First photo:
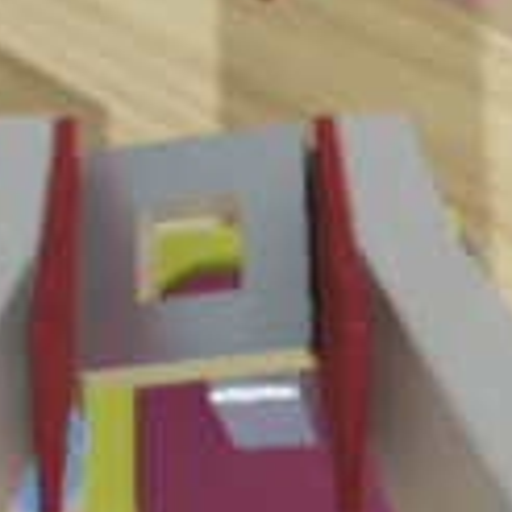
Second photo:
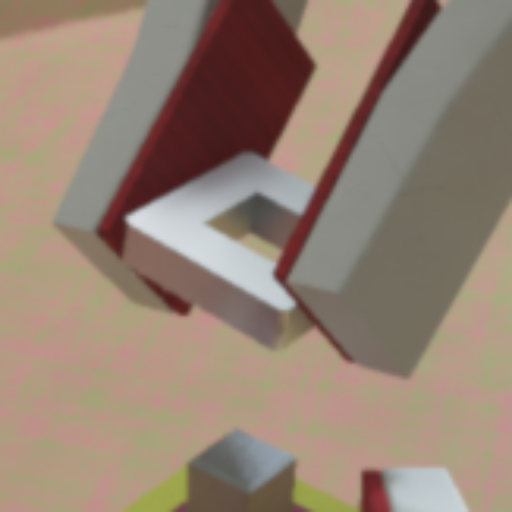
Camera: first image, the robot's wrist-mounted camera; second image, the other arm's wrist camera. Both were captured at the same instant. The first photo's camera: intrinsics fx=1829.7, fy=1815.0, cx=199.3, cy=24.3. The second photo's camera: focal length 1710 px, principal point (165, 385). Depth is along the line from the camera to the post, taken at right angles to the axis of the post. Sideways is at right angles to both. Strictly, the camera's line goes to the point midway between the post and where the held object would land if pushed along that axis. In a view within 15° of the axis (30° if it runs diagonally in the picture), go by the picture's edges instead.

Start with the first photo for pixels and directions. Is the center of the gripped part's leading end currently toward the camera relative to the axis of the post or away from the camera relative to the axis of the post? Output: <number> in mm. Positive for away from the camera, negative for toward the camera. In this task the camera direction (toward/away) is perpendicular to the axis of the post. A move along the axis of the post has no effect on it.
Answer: 0
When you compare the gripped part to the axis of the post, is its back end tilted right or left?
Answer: left
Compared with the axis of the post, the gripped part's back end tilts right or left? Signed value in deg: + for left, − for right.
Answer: 6.4
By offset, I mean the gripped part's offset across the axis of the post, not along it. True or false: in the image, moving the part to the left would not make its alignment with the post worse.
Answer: False
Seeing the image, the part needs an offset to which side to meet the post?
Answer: The right
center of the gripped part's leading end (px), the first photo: (205, 266)
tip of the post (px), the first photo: (252, 352)
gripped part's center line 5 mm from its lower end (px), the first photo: (190, 248)
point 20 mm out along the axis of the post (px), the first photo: (225, 292)
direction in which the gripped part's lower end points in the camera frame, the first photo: [0.28, 0.45, 0.84]
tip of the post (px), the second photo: (242, 455)
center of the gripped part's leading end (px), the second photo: (257, 268)
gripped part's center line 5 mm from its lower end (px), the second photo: (264, 232)
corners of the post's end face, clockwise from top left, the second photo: (195, 457), (236, 427), (289, 453), (248, 484)
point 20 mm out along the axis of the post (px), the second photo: (249, 321)
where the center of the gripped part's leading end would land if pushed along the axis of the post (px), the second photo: (247, 458)
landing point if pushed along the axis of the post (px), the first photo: (244, 352)
